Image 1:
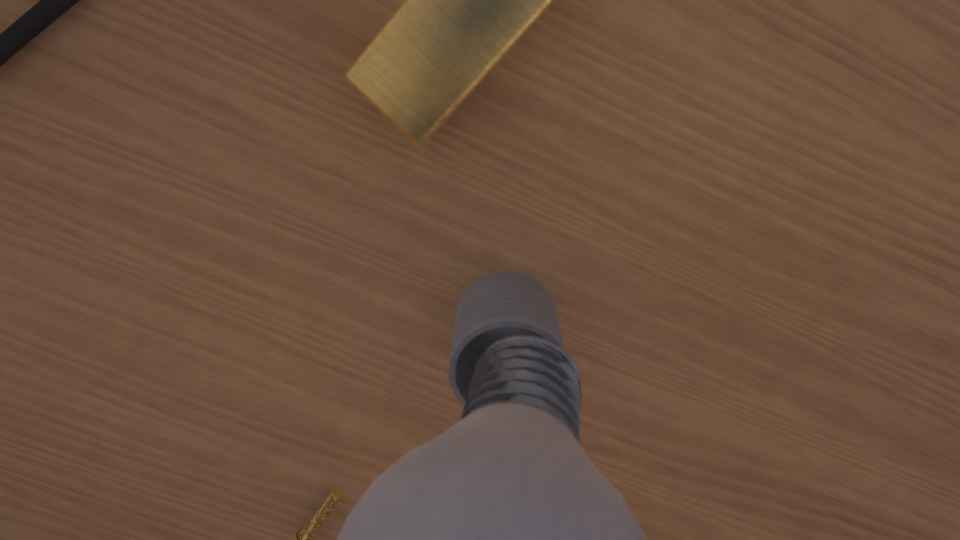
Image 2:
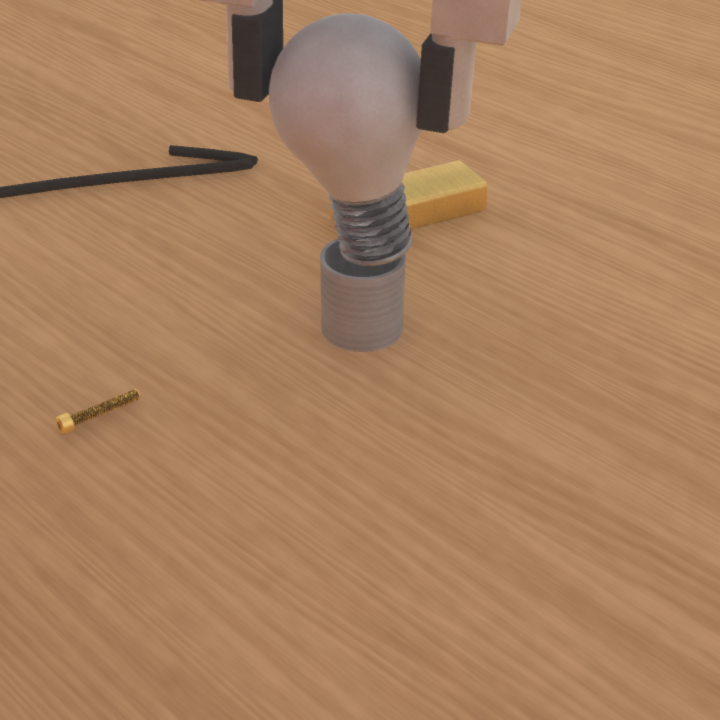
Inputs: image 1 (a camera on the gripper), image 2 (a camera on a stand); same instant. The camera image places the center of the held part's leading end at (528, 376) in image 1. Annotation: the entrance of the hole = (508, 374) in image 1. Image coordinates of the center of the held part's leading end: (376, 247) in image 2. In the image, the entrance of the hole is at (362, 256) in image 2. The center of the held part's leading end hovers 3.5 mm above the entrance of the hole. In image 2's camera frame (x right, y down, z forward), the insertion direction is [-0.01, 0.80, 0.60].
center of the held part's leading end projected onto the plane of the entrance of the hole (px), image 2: (376, 256)

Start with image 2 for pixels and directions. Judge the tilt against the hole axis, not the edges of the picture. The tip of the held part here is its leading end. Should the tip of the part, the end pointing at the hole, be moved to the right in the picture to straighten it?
No

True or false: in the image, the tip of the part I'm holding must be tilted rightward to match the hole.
False
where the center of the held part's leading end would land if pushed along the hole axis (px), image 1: (527, 368)
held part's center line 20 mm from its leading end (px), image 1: (518, 434)
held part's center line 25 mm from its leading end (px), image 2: (365, 184)
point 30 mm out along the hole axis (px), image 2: (363, 179)
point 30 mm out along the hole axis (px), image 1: (513, 458)

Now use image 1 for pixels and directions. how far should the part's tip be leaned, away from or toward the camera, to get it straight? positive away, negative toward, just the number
+3°

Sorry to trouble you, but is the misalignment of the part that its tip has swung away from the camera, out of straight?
No
